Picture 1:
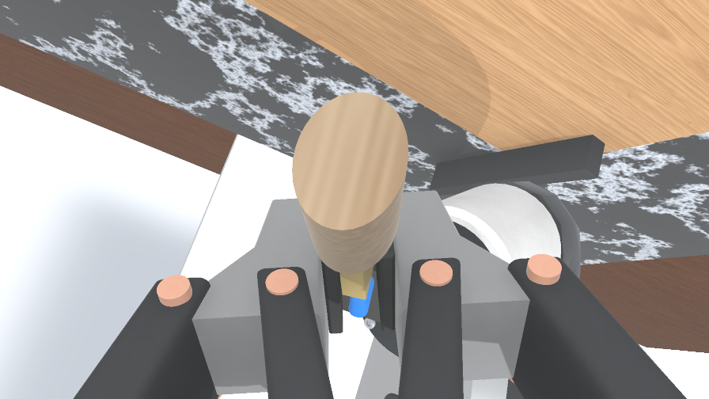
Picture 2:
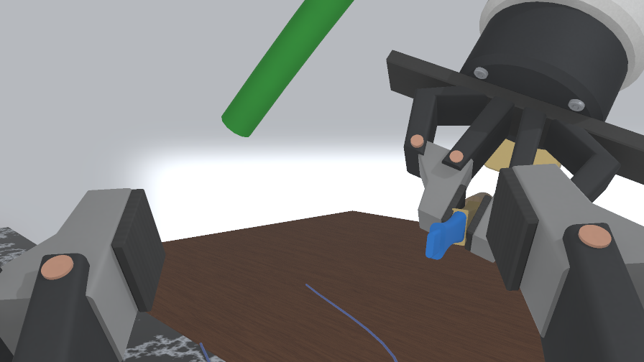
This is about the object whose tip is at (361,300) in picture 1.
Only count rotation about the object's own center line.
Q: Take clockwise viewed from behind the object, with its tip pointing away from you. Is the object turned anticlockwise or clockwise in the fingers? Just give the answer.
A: Clockwise
